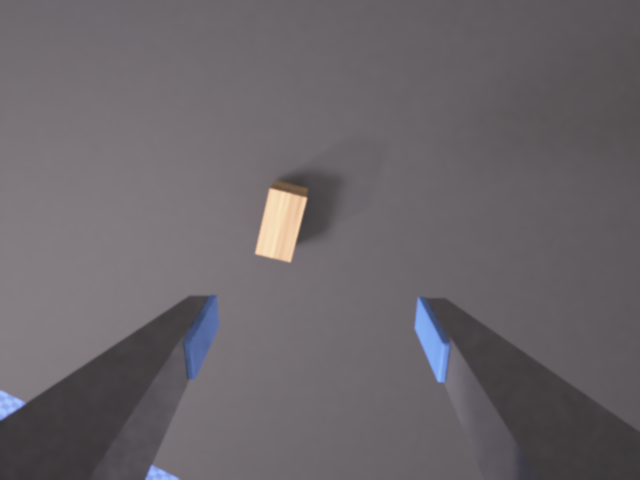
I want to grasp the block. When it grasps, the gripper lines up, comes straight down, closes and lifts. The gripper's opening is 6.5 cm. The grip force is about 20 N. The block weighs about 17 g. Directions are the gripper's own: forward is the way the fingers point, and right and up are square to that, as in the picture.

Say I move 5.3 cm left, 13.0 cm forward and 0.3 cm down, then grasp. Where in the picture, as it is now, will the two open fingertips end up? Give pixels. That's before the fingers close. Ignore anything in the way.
(185, 214) and (286, 215)

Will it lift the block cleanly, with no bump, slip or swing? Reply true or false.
false

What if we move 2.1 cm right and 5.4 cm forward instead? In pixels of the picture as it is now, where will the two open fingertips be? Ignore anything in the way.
(293, 253) and (435, 255)

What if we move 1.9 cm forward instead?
(230, 286) and (404, 287)

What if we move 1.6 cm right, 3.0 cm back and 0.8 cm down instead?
(252, 392) and (499, 394)

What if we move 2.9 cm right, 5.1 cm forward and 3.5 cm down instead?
(310, 324) and (446, 325)

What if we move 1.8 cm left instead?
(162, 310) and (360, 311)

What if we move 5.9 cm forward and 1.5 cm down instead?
(250, 280) and (385, 281)

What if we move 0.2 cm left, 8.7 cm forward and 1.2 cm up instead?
(253, 209) and (376, 210)

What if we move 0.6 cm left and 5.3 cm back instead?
(127, 436) and (447, 438)
